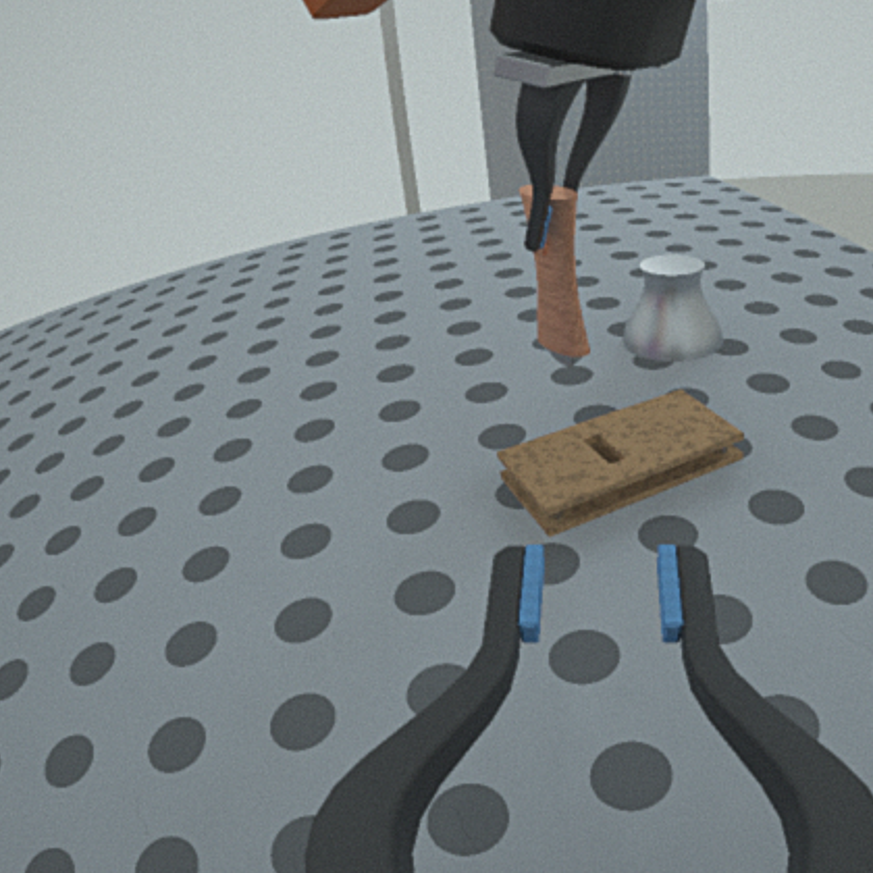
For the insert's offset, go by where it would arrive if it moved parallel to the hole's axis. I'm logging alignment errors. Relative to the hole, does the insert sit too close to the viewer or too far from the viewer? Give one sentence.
It sits too far from the viewer.
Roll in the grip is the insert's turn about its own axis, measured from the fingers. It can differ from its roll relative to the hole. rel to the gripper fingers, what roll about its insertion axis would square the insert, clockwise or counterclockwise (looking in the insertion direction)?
counterclockwise
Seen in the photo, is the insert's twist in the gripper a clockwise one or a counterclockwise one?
It's a clockwise twist.
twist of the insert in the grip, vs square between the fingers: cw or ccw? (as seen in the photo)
cw
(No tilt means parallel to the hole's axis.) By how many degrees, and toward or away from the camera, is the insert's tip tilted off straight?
3 degrees, away from the camera.
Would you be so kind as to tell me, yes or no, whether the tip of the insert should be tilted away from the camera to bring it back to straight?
No
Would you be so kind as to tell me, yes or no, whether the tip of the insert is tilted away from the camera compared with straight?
Yes
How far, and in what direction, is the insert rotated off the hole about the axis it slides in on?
11 degrees counterclockwise
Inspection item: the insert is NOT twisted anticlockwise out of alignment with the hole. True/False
False
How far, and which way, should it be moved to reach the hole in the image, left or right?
11.0 mm right
